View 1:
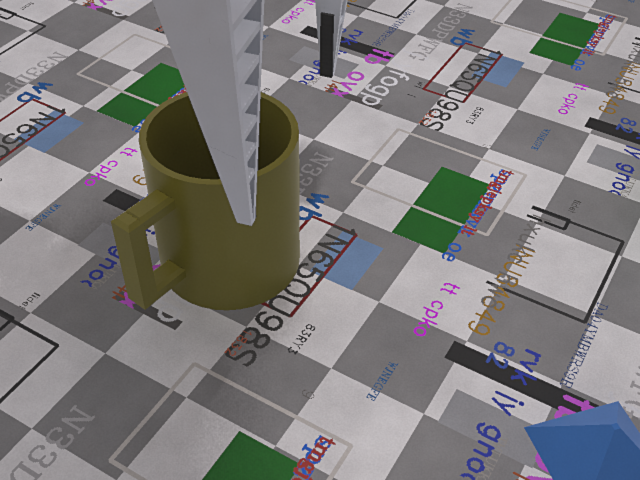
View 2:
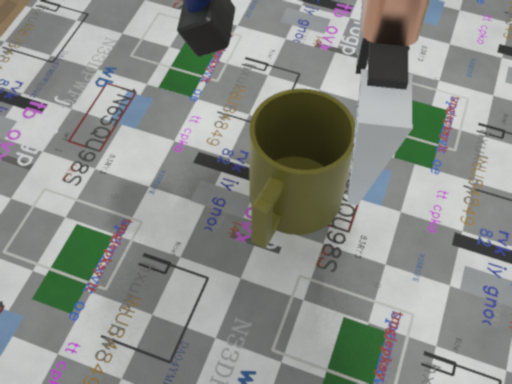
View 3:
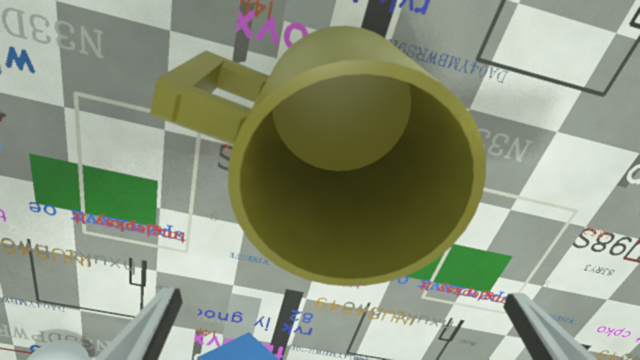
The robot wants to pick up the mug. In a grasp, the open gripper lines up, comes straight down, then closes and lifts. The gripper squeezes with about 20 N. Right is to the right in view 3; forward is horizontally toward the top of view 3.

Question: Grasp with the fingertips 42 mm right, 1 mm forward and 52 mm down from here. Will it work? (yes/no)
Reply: no
